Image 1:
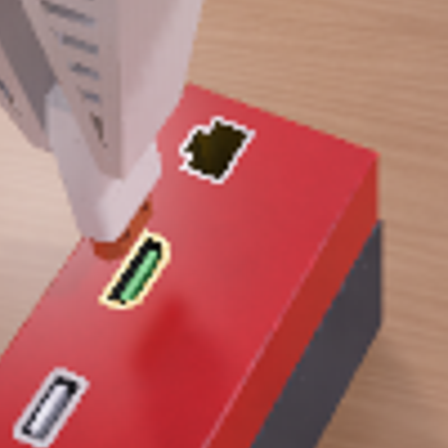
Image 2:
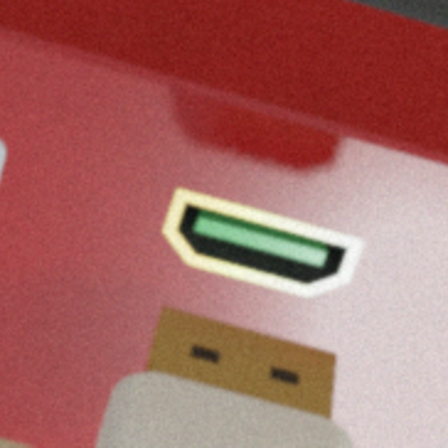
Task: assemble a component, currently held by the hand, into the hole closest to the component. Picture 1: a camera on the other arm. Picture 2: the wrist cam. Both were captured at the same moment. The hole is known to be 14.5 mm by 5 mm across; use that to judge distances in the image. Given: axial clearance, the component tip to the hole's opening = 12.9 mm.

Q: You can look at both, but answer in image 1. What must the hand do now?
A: It's lined up and straight, so slide it straight in.
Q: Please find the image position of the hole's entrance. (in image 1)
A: (138, 272)
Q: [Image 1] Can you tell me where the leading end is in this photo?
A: (128, 230)
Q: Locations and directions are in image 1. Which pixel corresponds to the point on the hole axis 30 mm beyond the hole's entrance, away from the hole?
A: (112, 169)
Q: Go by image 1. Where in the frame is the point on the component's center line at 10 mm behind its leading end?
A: (119, 196)
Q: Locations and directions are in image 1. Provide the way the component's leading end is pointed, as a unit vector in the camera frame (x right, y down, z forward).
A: [0.01, 0.51, 0.86]
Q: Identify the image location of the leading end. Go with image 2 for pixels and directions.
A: (243, 350)
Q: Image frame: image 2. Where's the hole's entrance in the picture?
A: (259, 247)
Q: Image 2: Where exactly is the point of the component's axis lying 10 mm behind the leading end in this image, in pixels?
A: (227, 443)
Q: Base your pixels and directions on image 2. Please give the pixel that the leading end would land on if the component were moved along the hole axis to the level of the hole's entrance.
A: (259, 247)
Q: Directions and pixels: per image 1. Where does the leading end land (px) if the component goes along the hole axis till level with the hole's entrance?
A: (138, 272)
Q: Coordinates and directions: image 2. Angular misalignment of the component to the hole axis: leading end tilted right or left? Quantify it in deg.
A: 0°
